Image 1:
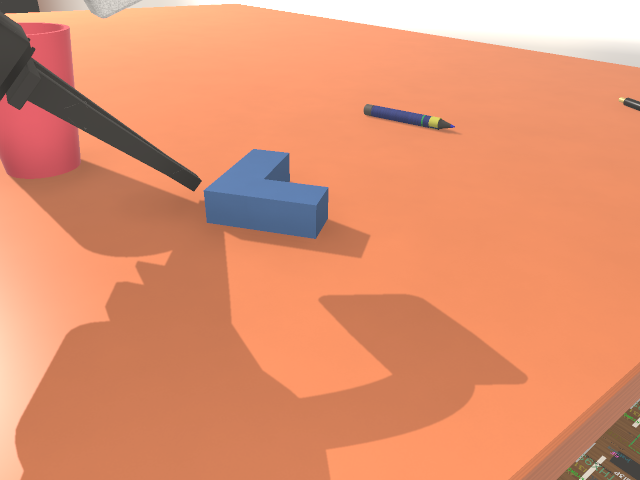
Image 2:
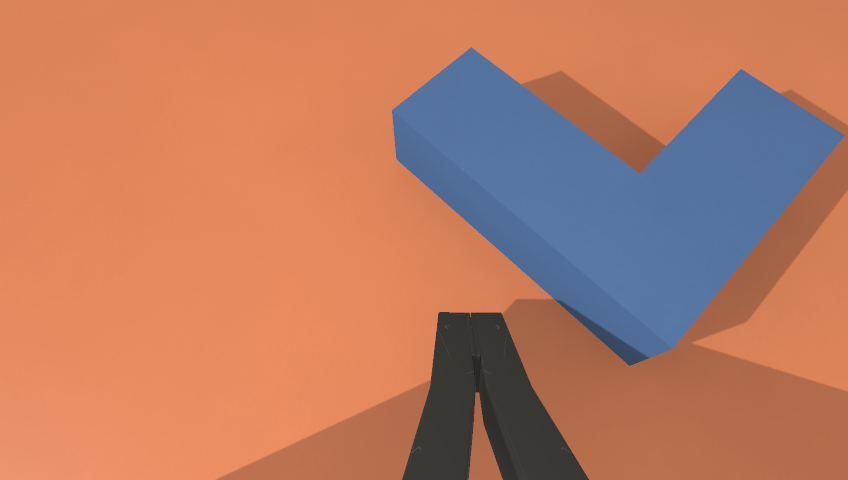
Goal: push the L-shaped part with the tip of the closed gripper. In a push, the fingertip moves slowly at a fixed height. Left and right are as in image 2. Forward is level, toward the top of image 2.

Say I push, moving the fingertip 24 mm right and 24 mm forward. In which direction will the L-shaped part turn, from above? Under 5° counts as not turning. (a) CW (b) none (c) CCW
b

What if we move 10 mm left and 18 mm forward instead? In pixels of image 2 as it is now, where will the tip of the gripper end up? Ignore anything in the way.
[423, 252]

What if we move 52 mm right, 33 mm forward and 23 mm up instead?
[734, 143]

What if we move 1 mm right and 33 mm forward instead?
[469, 194]
